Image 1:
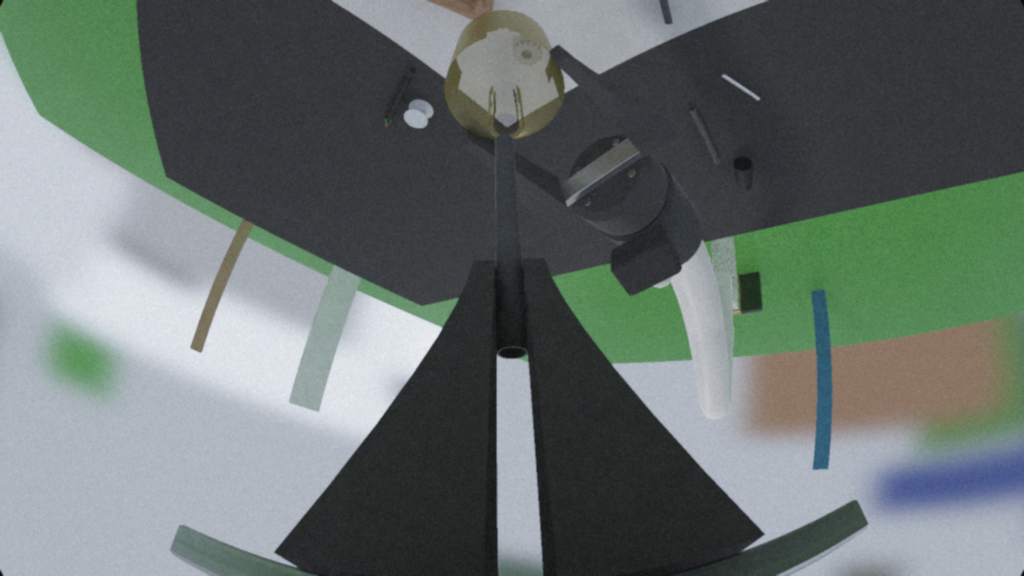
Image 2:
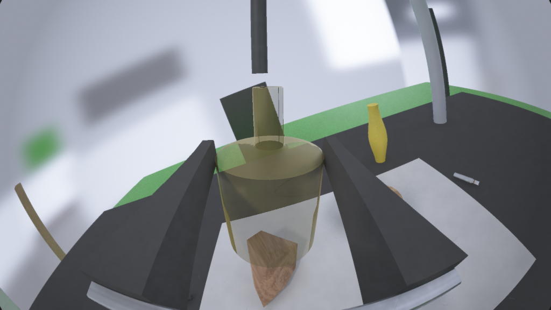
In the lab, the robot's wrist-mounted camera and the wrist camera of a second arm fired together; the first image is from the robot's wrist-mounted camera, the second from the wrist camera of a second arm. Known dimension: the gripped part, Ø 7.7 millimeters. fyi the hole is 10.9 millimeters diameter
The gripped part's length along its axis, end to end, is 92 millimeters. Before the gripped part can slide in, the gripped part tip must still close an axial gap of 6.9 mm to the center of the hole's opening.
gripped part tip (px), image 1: [504, 141]
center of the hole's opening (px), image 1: [506, 124]
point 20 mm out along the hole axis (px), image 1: [507, 150]
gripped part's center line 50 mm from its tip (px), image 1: [507, 229]
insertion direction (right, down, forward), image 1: [-0.03, -0.82, 0.57]
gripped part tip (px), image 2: [259, 73]
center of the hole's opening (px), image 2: [267, 86]
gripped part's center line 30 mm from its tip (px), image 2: [258, 14]
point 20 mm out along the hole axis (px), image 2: [266, 47]
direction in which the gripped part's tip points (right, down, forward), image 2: [0.02, 0.92, 0.40]
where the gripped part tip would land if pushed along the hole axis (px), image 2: [260, 87]
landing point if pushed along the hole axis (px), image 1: [504, 133]
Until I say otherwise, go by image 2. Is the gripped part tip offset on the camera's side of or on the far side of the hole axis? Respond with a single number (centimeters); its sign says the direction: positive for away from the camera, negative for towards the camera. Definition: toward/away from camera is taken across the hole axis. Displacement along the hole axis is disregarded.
-0.23
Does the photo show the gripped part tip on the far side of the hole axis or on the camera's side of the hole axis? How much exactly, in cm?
camera's side, 0.23 cm
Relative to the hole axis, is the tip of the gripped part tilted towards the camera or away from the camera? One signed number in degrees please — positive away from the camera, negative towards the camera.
0
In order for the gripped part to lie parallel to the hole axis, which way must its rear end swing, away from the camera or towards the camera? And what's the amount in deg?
0°
